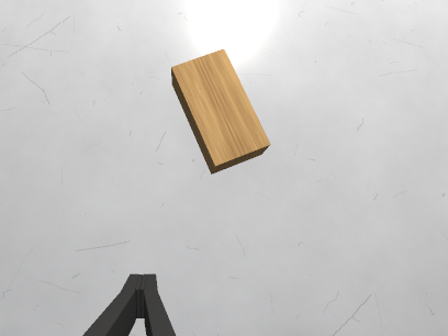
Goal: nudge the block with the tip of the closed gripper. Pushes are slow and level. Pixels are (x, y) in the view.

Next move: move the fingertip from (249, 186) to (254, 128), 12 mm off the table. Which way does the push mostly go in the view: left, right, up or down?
up

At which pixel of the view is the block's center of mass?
(217, 112)

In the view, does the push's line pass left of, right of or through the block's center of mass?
Right of it

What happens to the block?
It slides, and turns counterclockwise by about 20° (seen from above).
